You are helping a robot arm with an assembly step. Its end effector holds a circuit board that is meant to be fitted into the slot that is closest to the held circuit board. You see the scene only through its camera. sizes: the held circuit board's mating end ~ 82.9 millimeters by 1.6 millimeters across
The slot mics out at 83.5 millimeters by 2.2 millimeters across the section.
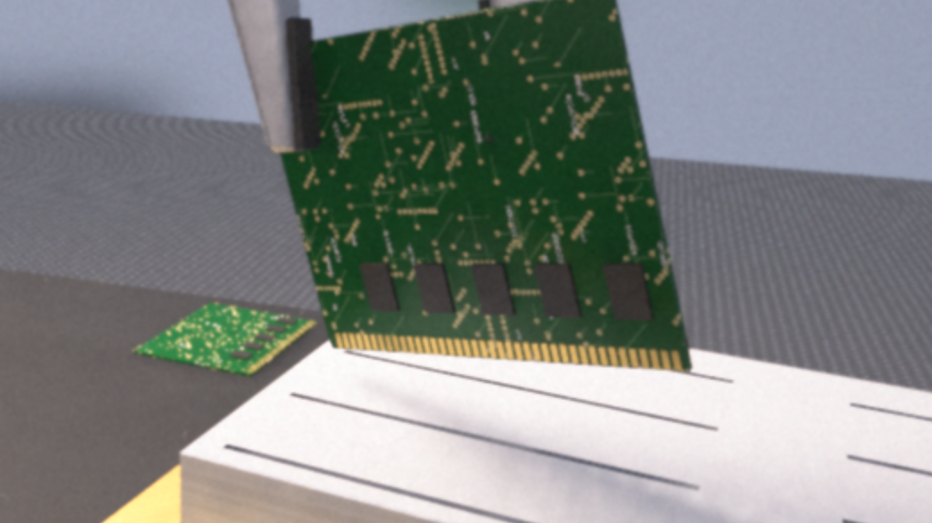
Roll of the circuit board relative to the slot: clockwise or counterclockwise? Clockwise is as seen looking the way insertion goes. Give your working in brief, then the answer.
Across its leading end, its midline runs from (340, 348) to (681, 370)
Matched to the slot, that would run from (316, 367) to (696, 346)
So it's rolled about 14° clockwise
Answer: Clockwise
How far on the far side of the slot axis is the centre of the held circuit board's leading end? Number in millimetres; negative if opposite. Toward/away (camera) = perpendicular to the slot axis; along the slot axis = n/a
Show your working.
Leading end at (490, 357), slot at (478, 437)
Gap along the axis ≈ 15.1 mm
Pushed straight in, it lands at (486, 428)
Its miss has a component of 9.3 px farther from the camera
Scale that way ≈ 2.22 px/mm
Offset = 9.3 / 2.22 = 4.2 mm
Answer: 4.2
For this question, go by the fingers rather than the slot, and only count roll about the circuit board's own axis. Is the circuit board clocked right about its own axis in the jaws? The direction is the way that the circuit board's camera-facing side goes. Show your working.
Across its leading end, its midline runs from (340, 348) to (681, 370)
Square in the fingers, that would run from (316, 367) to (696, 346)
So it's rolled about 14° left
Answer: No
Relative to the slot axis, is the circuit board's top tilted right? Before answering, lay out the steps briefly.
Leading end at (490, 357)
50 mm back along its center line: (432, 115)
If it were straight, that would be at (506, 108)
The difference has a component of 73.1 px left
At about 5.33 px/mm, that's 73.1 / 5.33 = 13.7 mm
Its top leans asin(13.7 / 50) = 16° that way, so its leading end points right
Answer: No
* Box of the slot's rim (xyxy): [293, 393, 692, 489]
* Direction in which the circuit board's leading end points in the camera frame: [0.25, 0.95, 0.17]
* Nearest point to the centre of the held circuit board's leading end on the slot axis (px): (482, 365)
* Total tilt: 16°
